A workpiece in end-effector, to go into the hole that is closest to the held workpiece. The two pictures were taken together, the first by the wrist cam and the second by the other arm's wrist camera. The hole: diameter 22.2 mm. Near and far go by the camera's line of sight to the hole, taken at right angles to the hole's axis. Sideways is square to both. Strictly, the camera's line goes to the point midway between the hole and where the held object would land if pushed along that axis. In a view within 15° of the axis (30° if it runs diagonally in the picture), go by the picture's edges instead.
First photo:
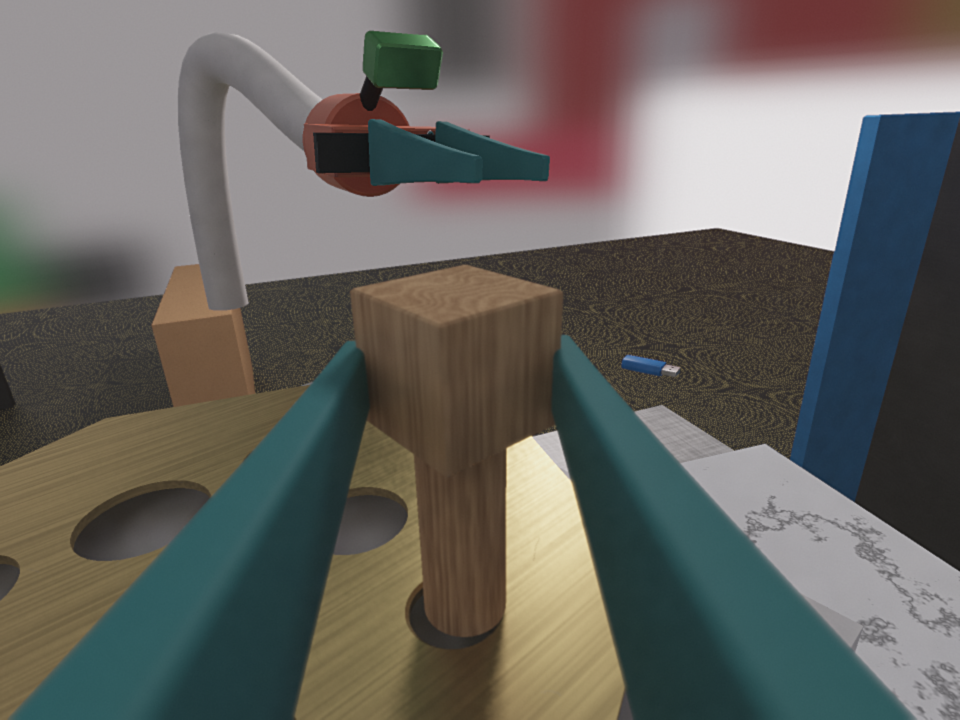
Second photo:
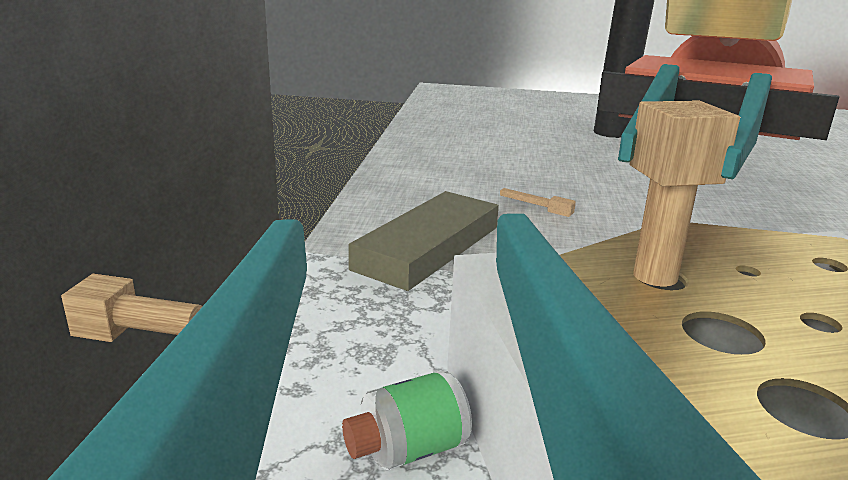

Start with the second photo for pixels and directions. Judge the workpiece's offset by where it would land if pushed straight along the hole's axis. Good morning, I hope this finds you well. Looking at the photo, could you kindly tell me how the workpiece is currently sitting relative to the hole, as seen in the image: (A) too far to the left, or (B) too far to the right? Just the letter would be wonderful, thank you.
A

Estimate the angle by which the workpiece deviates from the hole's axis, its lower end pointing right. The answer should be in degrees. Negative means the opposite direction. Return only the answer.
+1

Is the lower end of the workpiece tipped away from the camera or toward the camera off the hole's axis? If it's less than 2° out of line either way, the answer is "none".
none

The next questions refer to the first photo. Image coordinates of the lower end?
(465, 602)

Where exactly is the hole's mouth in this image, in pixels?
(454, 606)

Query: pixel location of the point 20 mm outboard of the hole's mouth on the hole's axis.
(450, 540)

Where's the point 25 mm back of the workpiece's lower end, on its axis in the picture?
(462, 518)

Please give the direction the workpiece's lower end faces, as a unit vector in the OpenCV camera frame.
[0.02, 0.92, 0.39]

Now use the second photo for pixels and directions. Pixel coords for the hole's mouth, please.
(661, 277)

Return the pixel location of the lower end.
(655, 276)

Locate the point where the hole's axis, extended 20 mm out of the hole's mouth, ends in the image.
(669, 238)

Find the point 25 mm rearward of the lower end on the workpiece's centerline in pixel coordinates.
(665, 226)

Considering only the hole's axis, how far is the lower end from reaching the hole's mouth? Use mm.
0 mm

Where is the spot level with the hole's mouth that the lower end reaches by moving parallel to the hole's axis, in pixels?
(655, 276)

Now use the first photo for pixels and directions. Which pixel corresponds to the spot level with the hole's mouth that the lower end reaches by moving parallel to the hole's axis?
(465, 603)

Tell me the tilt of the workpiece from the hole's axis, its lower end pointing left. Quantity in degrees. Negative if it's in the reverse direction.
+1
